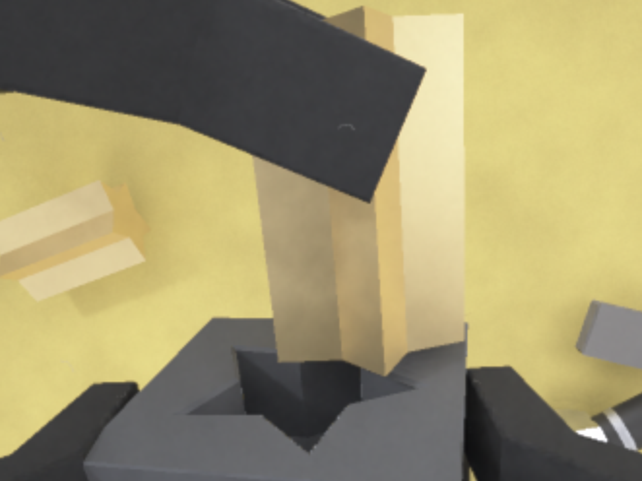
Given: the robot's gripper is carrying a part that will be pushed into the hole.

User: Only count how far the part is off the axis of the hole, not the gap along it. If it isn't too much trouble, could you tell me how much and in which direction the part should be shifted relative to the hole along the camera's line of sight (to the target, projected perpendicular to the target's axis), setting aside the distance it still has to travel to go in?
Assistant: 10.3 mm toward the camera

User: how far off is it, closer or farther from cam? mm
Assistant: farther, 10.3 mm

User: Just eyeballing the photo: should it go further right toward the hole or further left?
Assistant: It should go further left.

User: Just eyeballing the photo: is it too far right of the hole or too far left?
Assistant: It's too far right.

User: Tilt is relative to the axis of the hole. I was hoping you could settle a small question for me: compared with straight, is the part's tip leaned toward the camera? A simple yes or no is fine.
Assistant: Yes
